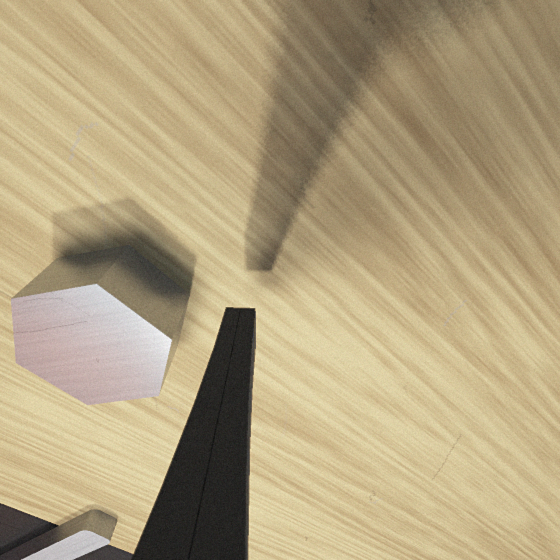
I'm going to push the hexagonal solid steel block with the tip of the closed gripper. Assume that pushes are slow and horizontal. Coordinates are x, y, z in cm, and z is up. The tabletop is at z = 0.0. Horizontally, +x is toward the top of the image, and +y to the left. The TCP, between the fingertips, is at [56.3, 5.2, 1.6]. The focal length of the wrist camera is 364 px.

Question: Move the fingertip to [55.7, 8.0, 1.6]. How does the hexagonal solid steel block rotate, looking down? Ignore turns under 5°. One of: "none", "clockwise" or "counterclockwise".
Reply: none

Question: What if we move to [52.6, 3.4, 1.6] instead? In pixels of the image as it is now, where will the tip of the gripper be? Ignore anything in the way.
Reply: [305, 416]

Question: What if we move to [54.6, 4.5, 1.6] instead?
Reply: [269, 371]

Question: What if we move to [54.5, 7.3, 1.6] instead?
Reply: [172, 370]

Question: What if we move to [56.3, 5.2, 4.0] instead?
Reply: [228, 398]
